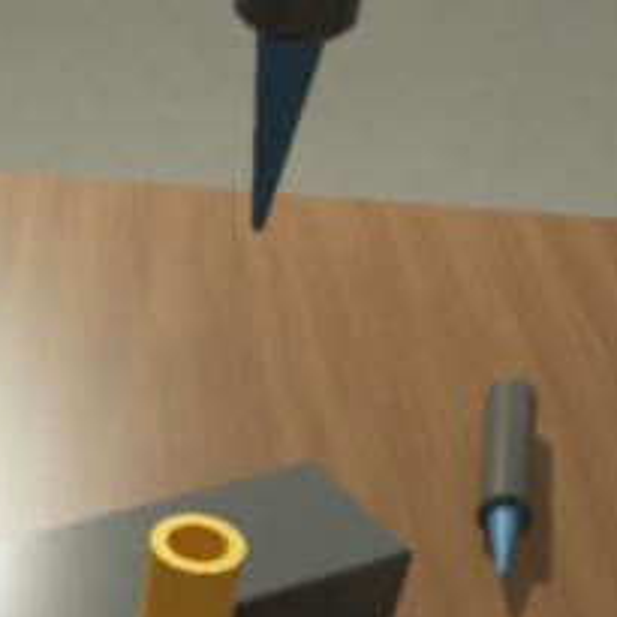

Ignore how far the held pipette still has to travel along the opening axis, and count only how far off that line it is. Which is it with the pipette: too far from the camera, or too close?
Too close to the camera, 1 mm.

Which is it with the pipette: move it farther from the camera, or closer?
Move it farther from the camera, 1 mm.

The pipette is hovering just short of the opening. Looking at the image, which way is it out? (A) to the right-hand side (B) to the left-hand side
A
